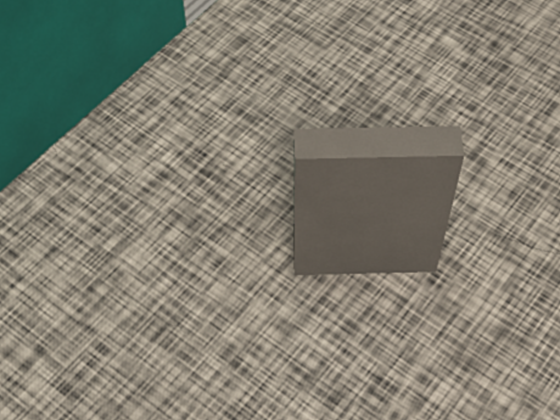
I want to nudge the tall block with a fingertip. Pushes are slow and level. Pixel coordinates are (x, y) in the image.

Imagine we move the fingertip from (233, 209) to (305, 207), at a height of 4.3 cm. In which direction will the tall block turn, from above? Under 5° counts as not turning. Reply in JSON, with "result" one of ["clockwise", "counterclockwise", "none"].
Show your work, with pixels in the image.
In the image, it goes mostly right.
The center of mass is at (370, 206).
The push's line passes through the center of mass.
Pushing right, through the center of mass, slides it with almost no turn.
Answer: {"result": "none"}
